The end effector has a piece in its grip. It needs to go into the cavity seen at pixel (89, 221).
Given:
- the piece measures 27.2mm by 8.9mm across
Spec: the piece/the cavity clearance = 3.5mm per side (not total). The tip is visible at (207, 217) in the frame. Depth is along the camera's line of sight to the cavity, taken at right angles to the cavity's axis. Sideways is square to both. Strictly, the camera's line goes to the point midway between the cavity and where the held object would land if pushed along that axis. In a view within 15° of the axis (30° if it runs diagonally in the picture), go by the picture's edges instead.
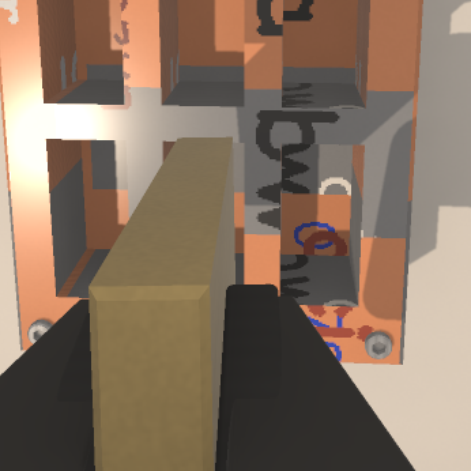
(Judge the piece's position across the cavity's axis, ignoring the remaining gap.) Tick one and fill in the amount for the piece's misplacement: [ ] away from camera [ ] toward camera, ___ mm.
Toward camera, 21 mm
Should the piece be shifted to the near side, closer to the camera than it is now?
No
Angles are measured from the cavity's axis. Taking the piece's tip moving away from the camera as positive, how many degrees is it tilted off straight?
7.8°
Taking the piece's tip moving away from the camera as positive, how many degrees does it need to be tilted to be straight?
-7.8°
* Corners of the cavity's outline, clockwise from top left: (45, 138), (126, 140), (132, 299), (56, 297)
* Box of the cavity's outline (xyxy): [45, 138, 132, 299]
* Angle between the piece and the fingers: 10.0 deg
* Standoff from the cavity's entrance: 19 mm
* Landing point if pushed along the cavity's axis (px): (219, 174)
